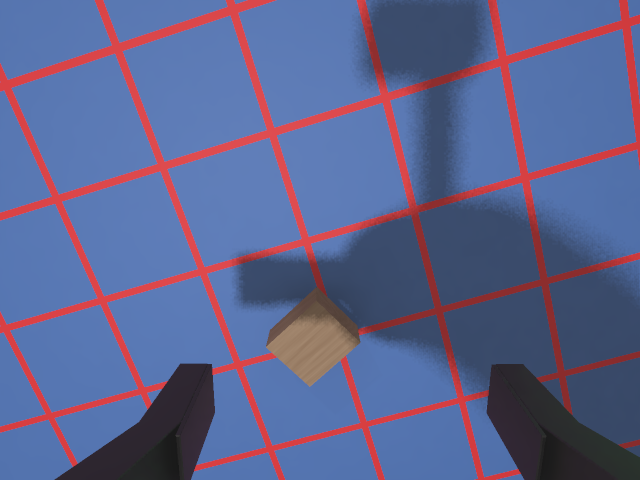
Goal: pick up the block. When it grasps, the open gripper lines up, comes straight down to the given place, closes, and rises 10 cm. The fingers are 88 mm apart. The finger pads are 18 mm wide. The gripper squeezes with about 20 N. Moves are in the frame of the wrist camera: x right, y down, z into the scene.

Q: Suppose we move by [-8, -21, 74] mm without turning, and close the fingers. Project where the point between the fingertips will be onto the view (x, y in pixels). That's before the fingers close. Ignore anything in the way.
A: [323, 296]

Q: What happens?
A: A finger catches its edge, and pushes it aside.

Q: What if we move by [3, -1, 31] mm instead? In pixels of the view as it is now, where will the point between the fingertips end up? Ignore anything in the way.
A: [354, 361]

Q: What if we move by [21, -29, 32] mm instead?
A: [399, 287]
